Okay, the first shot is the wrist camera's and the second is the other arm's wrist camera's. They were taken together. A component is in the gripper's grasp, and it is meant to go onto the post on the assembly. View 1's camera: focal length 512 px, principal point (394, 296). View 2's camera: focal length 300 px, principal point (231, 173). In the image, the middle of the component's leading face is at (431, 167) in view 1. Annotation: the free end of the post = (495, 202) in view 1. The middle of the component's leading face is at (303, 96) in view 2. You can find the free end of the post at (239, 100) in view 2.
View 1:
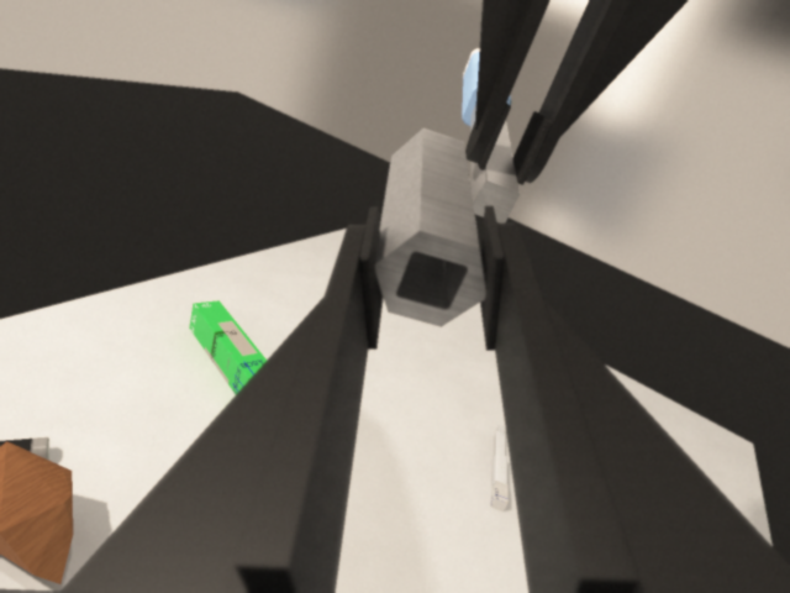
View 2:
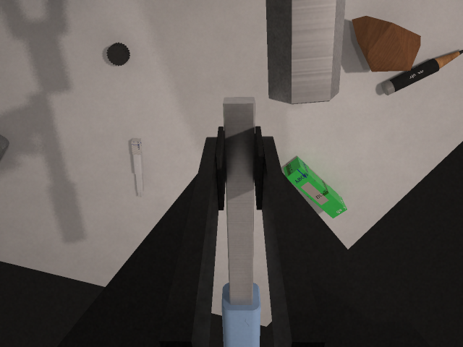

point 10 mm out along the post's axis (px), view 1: (496, 221)
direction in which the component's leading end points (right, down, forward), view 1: [0.06, -0.60, 0.80]
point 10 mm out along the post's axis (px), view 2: (238, 65)
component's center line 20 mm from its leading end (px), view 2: (305, 18)
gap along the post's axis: 1.5 mm
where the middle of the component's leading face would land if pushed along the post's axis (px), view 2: (303, 101)
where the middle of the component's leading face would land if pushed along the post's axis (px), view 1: (431, 165)

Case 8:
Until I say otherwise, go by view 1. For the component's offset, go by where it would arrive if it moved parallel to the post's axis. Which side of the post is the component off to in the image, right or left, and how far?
Left, 16.0 mm

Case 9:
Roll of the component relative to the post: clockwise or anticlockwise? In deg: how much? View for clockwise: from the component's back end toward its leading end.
anticlockwise, 1°

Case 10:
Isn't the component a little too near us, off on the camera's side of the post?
Yes

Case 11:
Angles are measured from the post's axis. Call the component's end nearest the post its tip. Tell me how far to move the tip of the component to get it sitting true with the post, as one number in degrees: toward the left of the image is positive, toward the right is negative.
-3°

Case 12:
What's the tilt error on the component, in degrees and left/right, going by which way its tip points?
3° left
